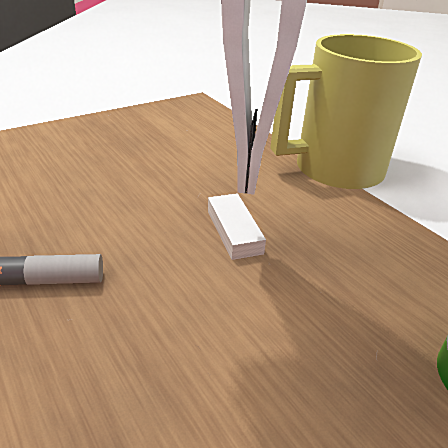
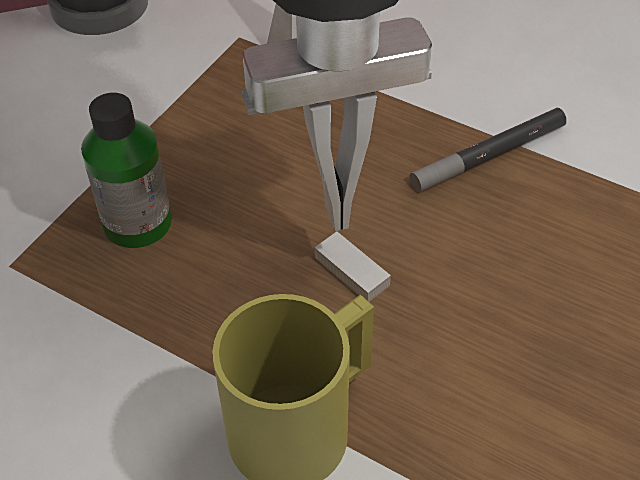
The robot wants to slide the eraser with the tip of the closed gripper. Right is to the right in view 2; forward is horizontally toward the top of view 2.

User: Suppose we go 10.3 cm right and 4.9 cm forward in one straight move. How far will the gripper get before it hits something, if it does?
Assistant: All the way
